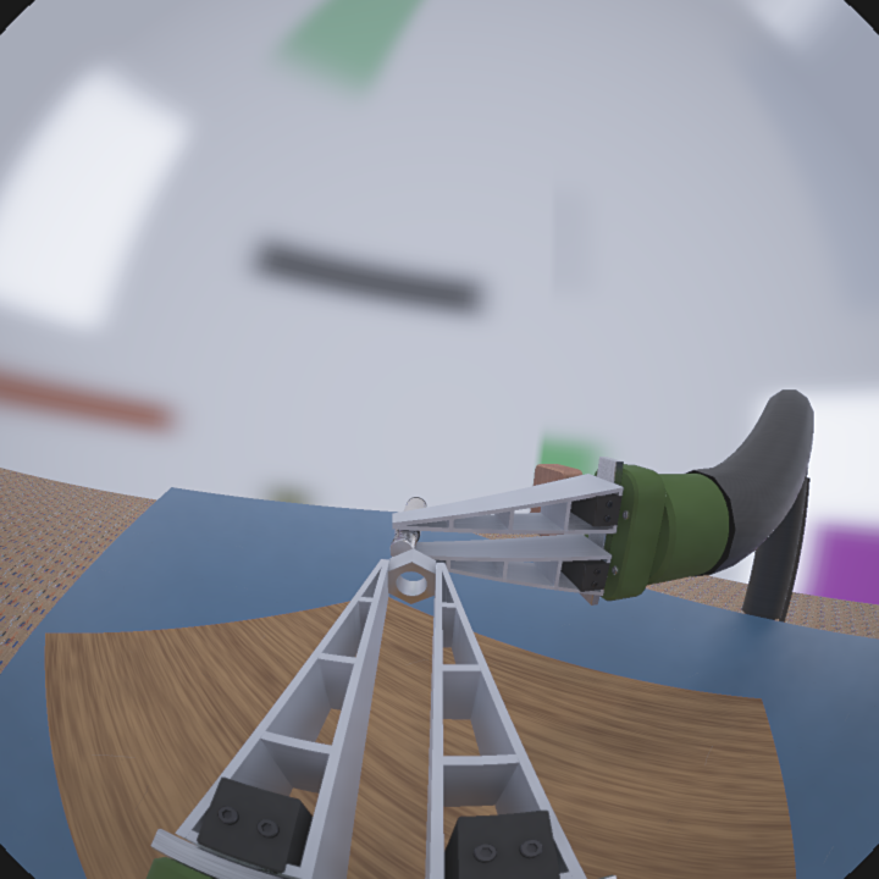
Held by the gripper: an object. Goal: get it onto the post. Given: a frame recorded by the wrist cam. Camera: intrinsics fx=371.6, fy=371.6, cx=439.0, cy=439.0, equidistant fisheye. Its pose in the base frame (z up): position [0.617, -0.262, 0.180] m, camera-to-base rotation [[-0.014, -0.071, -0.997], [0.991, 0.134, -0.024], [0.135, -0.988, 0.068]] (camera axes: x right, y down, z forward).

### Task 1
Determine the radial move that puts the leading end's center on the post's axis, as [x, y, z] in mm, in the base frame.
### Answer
[-0.1, -7.3, -0.7]
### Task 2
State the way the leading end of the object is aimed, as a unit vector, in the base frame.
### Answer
[-0.95, -0.06, 0.32]
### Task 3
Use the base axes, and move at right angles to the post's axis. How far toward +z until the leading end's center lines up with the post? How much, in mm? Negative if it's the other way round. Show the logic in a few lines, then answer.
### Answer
Move to the right ≈ -7.1 mm, along [-0.03, 0.99, -0.14]
Move further from the camera ≈ 1.7 mm, along [-0.17, -0.14, -0.98]
z: -7.1 × -0.14 + 1.7 × -0.98 = -0.7 mm
Answer: -0.7
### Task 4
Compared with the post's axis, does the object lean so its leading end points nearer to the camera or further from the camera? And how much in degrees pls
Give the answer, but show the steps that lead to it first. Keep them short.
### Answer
If it were straight, the object would be seen about 26° from end-on
It's seen about 35° from end-on
Its tail end leans 35 - 26 = 9° further from the camera, so its leading end points nearer to the camera
Answer: Nearer, 9°
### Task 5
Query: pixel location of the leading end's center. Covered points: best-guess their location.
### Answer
[412, 569]
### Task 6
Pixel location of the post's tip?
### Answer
[401, 551]
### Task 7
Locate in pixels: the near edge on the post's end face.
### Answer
[404, 540]
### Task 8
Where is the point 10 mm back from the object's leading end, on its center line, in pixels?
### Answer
[411, 583]
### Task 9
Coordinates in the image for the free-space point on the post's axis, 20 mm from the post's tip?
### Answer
[395, 568]
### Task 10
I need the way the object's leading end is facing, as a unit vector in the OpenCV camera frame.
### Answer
[-0.01, -0.26, 0.97]
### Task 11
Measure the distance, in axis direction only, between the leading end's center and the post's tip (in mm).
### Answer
19.8 mm
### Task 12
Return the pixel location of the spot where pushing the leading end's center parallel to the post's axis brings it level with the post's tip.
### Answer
[416, 552]
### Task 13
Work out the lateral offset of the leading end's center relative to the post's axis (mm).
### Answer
7.3 mm
